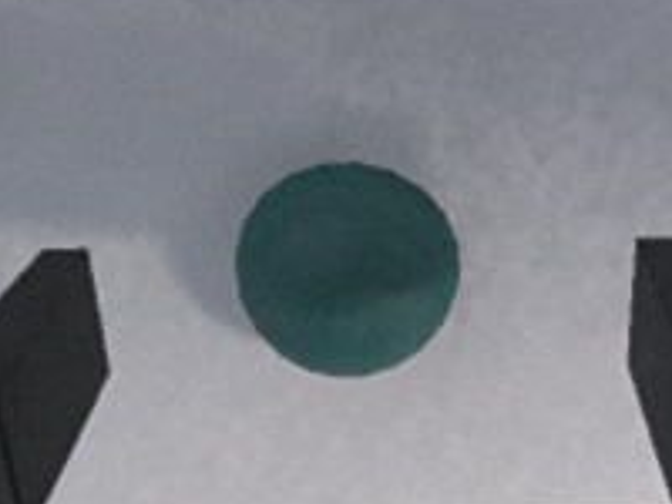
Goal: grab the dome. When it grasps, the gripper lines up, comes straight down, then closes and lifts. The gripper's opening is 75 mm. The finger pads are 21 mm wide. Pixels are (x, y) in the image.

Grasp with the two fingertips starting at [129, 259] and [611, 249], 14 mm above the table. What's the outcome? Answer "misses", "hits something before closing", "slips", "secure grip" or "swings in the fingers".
slips
